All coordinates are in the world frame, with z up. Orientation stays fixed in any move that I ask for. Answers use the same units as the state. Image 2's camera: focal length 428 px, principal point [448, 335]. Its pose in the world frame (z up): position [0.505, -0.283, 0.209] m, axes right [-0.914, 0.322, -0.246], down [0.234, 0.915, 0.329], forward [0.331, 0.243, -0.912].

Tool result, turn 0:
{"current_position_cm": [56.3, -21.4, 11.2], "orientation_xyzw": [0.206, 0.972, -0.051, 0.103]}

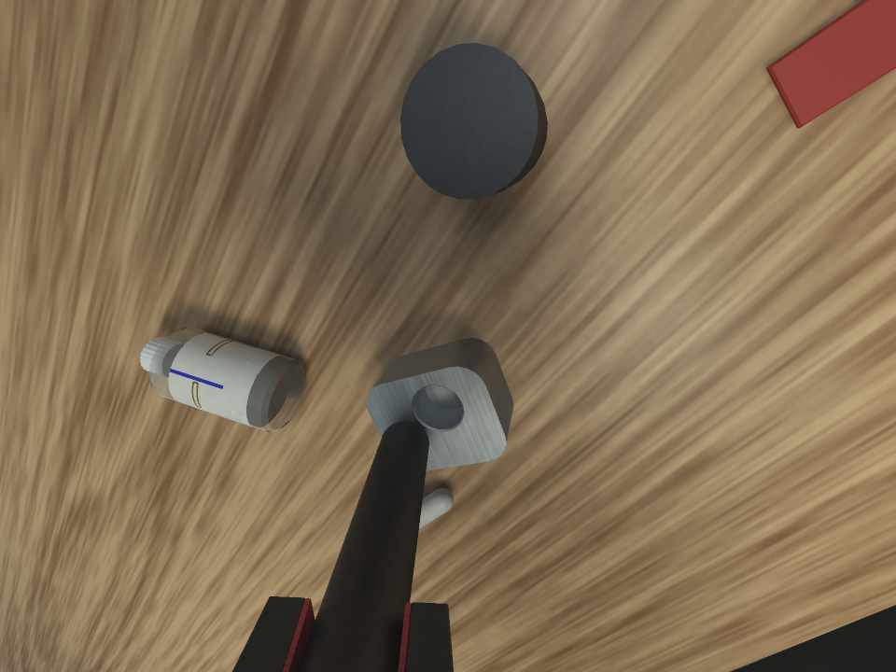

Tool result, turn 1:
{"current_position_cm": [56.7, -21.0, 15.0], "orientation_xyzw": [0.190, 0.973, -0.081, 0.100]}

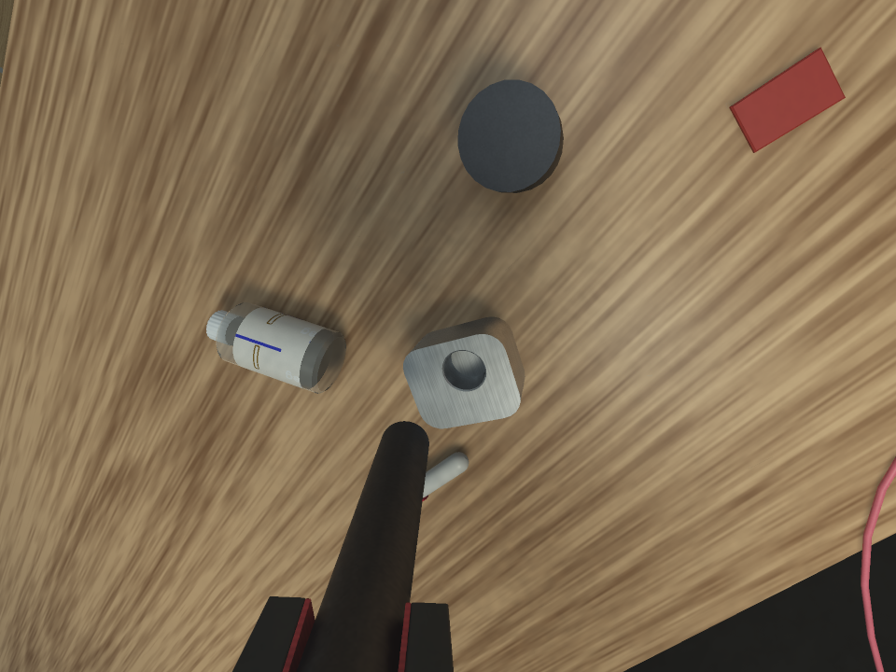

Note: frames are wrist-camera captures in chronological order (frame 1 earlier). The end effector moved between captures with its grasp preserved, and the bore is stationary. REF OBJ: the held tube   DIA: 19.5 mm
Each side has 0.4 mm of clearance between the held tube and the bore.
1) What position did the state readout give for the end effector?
[56.7, -21.0, 15.0]
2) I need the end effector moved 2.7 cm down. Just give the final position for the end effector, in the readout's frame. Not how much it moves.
[56.7, -21.0, 12.3]
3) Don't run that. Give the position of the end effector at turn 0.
[56.3, -21.4, 11.2]
